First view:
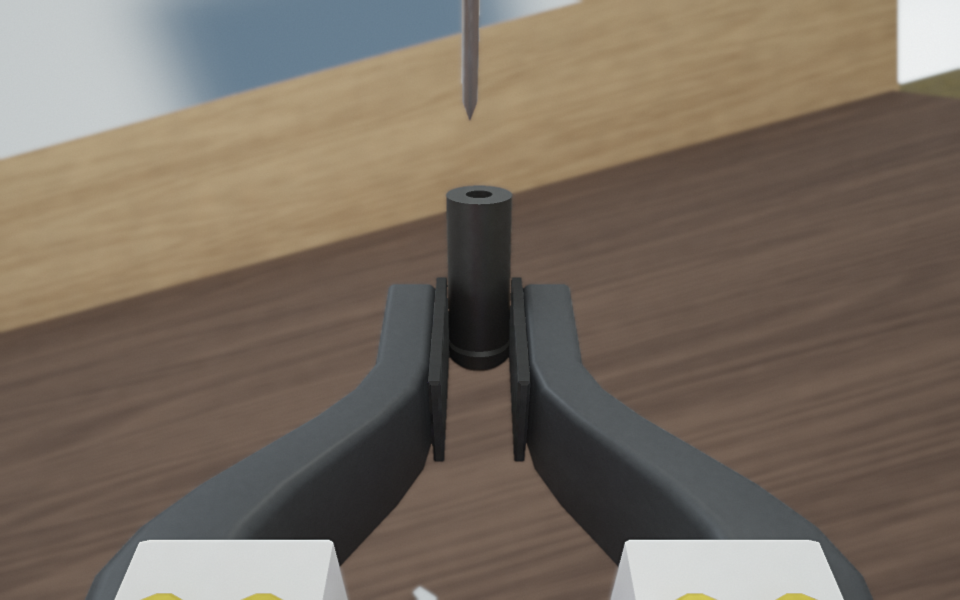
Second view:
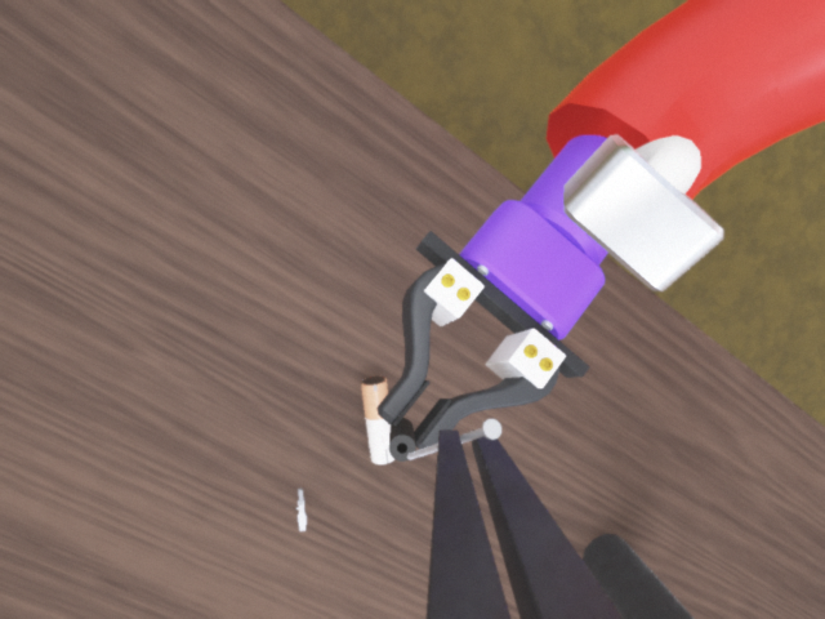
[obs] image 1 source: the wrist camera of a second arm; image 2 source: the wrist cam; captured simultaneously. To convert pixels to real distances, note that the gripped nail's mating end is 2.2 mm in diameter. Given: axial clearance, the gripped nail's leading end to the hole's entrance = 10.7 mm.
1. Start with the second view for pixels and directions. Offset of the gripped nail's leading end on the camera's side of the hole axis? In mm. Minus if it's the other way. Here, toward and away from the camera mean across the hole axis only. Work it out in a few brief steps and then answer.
The second view: leading end at (407, 457), hole at (402, 448)
The first view: leading end at (469, 120), hole at (479, 194)
Let g be the gap along the axis, d the offset away from the second view's camera, and s the offset to the right in the second view
s ≈ 1.6 mm
In the second view it looks 3.1 mm out along the axis: 0.28 g + 0.96 d - 0.01 s = 3.1
In the first view it looks 10.0 mm out along the axis: 0.96 g + 0.21 d - 0.19 s = 10.0
Solving: g = 10.7 mm, d = 0.1 mm
=> -0.1
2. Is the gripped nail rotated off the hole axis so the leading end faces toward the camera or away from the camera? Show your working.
Leading end at (407, 457)
50 mm back along its center line: (466, 437)
If it were straight, that would be at (410, 517)
The difference has a component of 69.2 px toward the camera
At about 3.83 px/mm, that's 69.2 / 3.83 = 18.1 mm
Its rear end leans asin(18.1 / 50) = 21° that way, so its leading end points away from the camera
=> Away
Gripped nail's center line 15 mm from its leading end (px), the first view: (470, 18)
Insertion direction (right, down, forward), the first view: [0.00, 0.90, 0.43]
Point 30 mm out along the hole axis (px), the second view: (403, 476)
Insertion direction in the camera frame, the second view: [-0.01, -0.04, 1.00]
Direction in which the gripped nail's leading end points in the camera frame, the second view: [-0.31, 0.34, 0.89]
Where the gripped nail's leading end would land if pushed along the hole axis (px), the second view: (406, 448)
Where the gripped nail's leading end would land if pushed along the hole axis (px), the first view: (470, 196)
